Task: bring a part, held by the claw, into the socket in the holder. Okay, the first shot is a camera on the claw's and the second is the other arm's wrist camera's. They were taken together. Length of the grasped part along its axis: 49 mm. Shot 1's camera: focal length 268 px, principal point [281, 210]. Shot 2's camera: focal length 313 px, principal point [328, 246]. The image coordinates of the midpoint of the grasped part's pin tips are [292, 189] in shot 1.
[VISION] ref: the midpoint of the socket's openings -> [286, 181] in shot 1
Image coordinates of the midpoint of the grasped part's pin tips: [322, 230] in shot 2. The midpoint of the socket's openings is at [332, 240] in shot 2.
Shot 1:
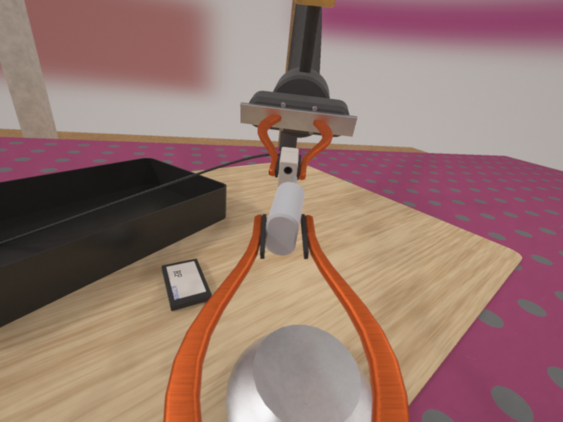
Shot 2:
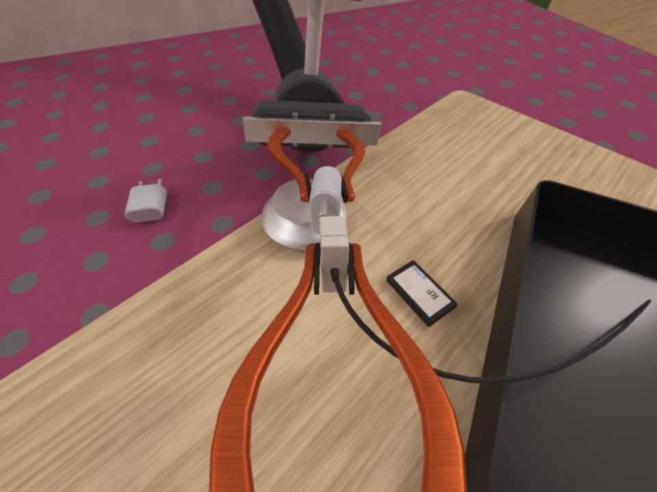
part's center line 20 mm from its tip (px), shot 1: [288, 206]
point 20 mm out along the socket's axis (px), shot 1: [285, 197]
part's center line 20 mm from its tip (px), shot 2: [325, 211]
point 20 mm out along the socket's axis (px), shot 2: [330, 218]
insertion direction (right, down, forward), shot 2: [0.05, 0.64, -0.77]
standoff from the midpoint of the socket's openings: 9.0 mm
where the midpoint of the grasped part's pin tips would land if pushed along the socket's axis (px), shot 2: [323, 240]
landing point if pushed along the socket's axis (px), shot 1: [293, 182]
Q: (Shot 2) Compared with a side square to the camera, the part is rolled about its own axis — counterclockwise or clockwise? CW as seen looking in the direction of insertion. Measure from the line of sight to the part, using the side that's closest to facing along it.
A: clockwise
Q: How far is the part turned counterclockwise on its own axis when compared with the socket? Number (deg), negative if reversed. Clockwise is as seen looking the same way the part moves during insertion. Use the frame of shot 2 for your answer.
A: -1
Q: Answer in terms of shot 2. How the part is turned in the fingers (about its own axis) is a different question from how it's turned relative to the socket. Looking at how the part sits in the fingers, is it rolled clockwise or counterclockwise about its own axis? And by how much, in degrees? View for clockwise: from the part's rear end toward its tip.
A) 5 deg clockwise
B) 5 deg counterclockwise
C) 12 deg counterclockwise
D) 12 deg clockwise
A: A
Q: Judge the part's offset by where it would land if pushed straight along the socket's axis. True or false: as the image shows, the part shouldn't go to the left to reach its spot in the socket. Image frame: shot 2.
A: True
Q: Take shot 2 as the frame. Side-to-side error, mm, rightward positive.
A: -4.6 mm
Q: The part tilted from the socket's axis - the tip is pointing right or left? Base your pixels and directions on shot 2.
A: left
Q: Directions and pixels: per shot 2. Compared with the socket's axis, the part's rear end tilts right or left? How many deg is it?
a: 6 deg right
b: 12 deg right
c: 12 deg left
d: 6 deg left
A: a
